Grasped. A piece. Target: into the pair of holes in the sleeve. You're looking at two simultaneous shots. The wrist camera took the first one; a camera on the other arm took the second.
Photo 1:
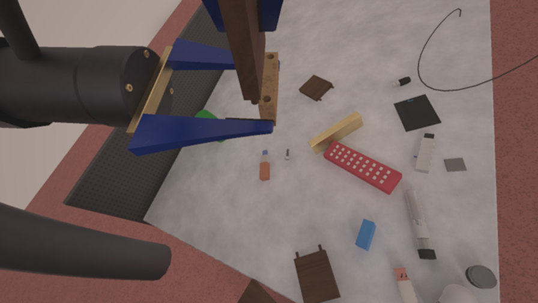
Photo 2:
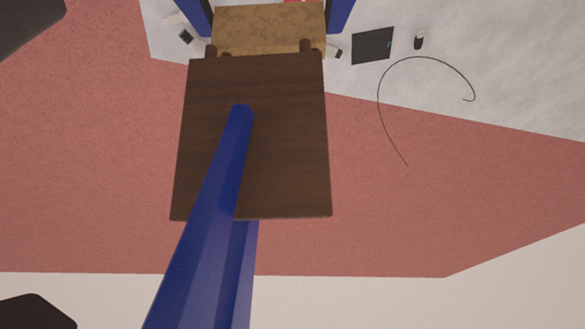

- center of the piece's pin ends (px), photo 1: (257, 79)
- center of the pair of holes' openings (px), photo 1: (268, 76)
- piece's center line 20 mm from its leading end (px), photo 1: (253, 54)
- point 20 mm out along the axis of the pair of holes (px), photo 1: (266, 51)
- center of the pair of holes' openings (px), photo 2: (269, 54)
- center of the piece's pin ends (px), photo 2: (257, 44)
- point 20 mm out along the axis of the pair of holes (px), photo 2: (269, 93)
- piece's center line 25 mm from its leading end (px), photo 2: (256, 96)
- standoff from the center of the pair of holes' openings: 1 mm
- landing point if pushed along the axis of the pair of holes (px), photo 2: (257, 42)
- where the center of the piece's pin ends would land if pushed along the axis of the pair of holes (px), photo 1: (257, 80)
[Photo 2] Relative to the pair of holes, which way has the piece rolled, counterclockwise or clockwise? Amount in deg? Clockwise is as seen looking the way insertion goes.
1° counterclockwise
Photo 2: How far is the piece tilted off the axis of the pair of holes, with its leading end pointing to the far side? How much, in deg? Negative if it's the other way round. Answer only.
0
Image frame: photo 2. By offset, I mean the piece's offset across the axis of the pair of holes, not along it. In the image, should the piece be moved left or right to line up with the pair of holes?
Right
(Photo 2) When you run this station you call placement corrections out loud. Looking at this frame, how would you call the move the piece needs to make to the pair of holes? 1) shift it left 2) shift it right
2
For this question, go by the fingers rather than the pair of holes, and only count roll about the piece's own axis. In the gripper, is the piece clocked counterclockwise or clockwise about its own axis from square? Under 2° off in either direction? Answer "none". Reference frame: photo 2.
clockwise
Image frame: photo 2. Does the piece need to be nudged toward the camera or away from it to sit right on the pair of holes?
Away from it
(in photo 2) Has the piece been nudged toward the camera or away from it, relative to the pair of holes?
Toward it
